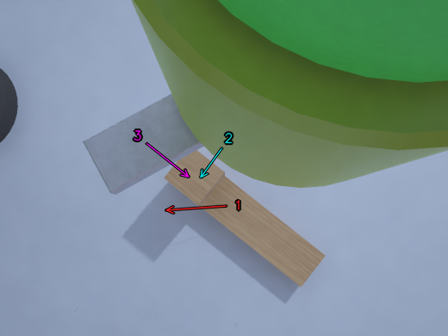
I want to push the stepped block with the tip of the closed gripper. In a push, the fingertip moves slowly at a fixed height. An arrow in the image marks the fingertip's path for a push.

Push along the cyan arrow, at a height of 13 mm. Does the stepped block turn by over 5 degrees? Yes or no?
Yes
